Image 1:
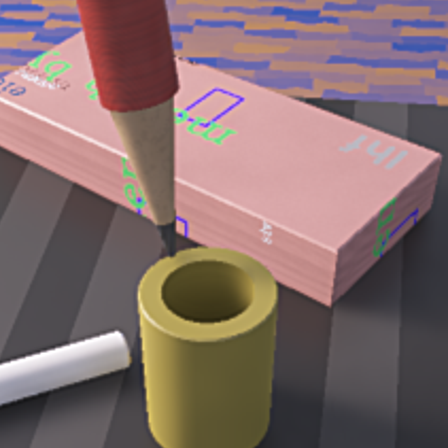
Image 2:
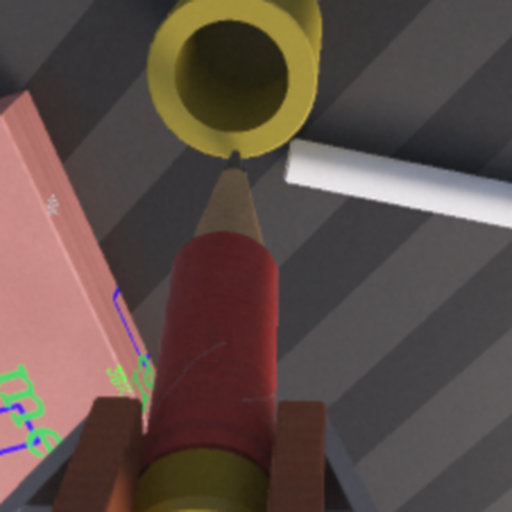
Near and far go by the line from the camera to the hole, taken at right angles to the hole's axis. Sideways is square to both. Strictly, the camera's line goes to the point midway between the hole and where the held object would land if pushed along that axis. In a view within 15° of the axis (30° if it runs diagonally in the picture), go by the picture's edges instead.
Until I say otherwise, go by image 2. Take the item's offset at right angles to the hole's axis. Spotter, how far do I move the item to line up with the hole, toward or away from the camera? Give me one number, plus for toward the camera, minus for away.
+13.0 mm
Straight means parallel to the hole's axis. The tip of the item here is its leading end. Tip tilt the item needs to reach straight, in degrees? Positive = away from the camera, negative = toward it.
+9°
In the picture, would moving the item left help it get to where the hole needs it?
Yes
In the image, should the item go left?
Yes
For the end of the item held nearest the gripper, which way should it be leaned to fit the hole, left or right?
left
